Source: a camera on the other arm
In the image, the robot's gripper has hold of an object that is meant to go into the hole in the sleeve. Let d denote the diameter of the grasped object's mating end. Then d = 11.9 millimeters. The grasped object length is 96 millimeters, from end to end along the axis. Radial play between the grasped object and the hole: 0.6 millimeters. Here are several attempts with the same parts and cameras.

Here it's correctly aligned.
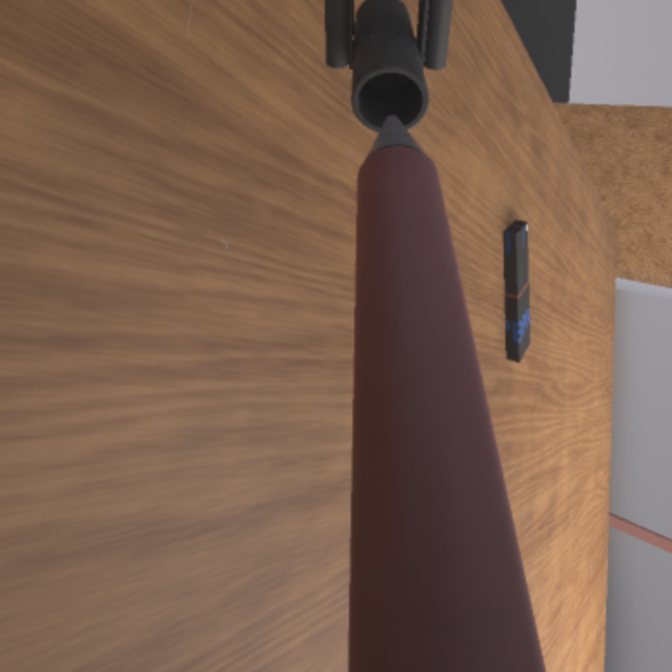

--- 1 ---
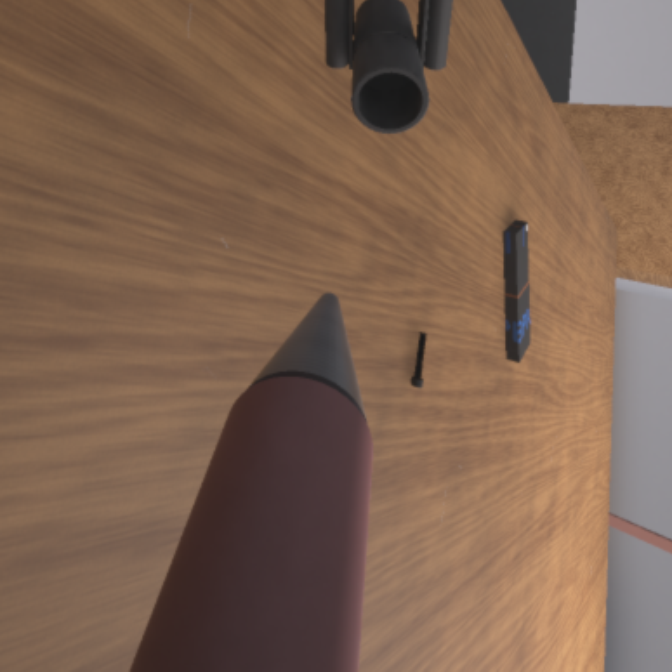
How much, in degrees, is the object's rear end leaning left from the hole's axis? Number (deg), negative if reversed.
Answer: +5
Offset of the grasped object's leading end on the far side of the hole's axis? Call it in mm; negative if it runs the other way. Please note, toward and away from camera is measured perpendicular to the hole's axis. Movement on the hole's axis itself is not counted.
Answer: +1
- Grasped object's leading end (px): [329, 301]

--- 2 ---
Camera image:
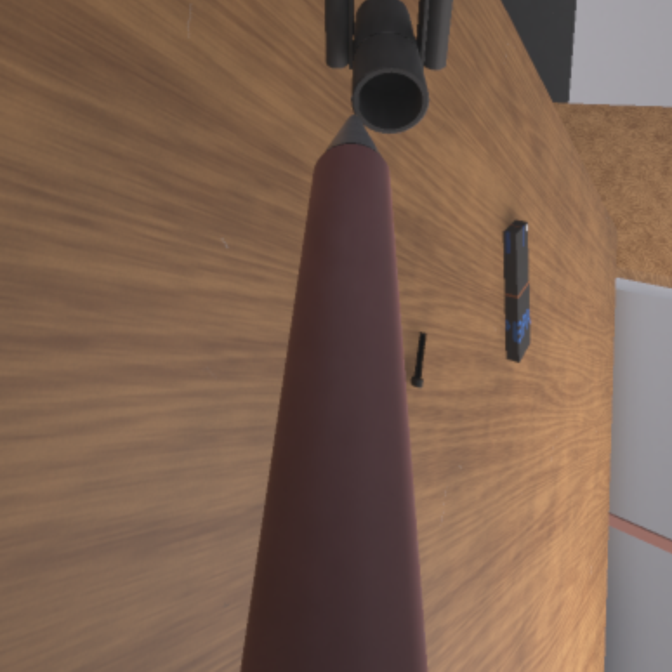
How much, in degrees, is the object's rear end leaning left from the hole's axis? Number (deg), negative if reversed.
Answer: 0
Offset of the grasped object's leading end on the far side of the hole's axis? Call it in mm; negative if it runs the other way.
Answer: +2
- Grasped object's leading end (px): [353, 120]

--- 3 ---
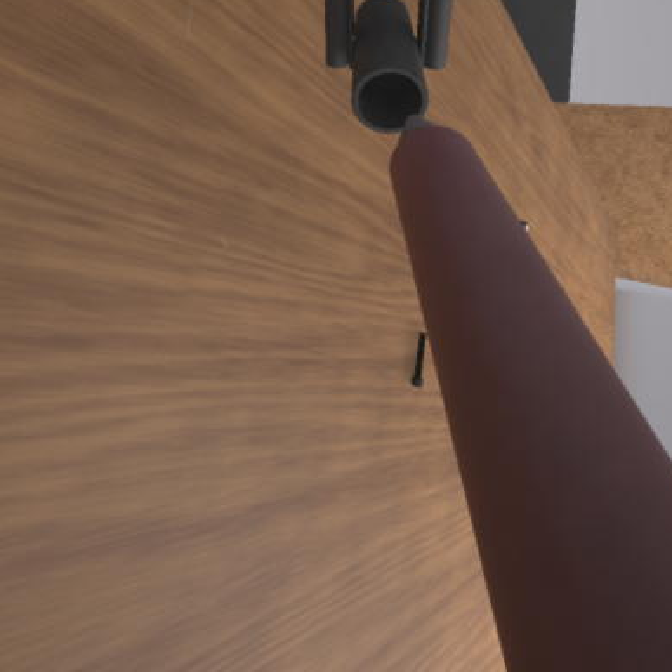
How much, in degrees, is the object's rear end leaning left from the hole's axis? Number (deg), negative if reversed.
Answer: -5
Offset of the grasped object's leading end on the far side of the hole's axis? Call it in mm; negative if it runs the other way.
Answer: -2
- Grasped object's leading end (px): [413, 120]

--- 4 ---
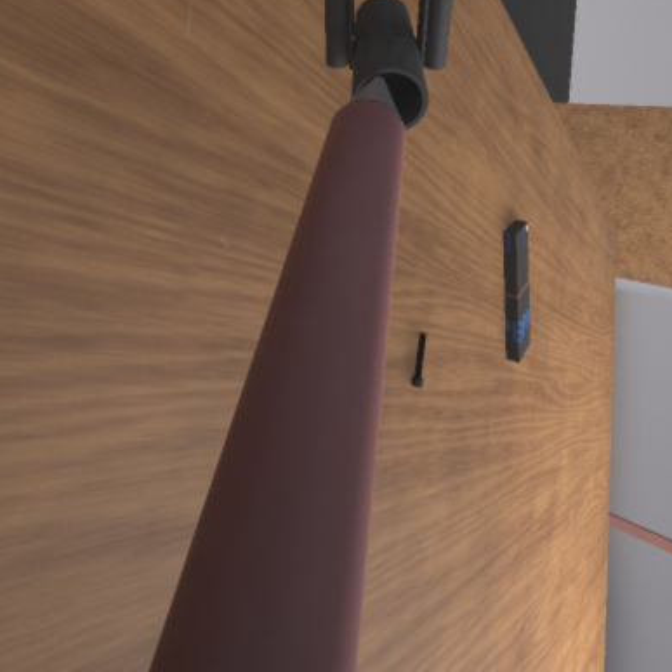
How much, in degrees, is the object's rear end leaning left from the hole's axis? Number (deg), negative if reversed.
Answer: +8
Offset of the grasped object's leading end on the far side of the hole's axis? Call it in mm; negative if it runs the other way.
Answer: -5
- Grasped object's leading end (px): [378, 81]

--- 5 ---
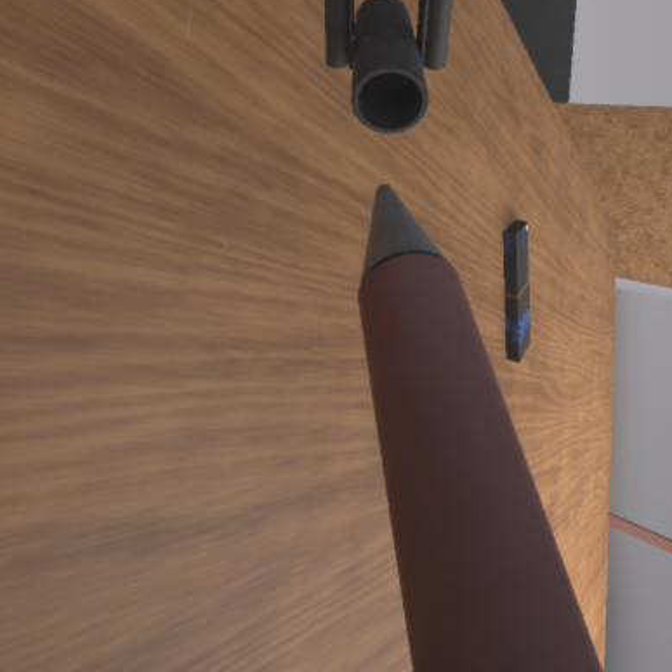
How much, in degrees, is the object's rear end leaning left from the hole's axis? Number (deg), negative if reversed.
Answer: -8
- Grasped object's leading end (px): [383, 189]

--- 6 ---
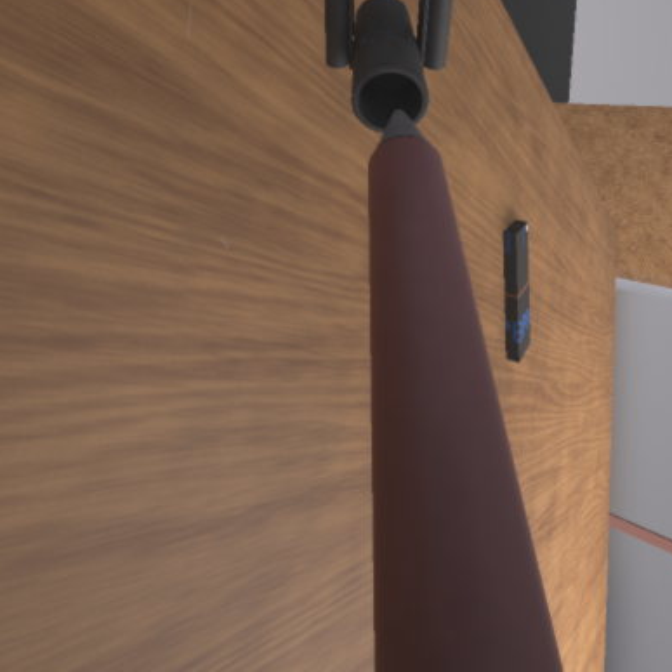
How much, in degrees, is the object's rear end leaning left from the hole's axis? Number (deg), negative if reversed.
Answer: 0
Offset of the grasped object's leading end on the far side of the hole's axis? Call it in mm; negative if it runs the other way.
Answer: +3
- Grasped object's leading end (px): [398, 114]

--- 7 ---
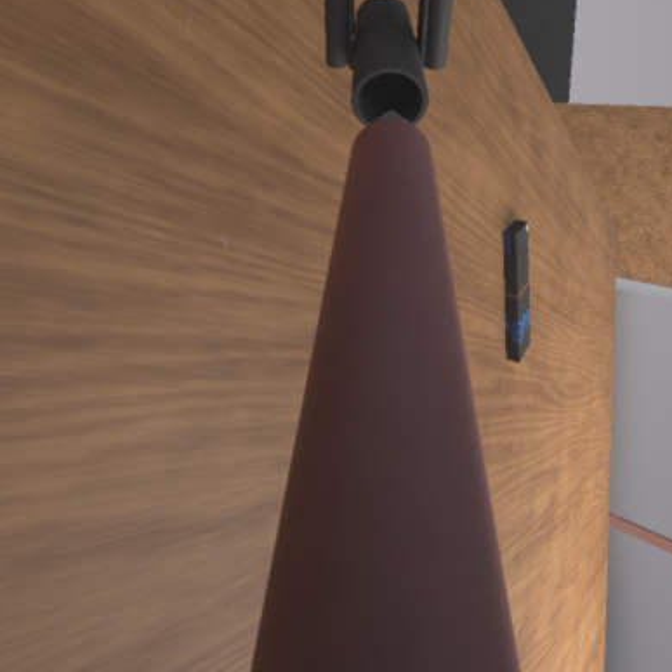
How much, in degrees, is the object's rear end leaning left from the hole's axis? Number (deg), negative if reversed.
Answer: +2
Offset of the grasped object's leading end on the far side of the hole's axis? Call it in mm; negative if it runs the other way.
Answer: 0
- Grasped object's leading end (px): [391, 116]
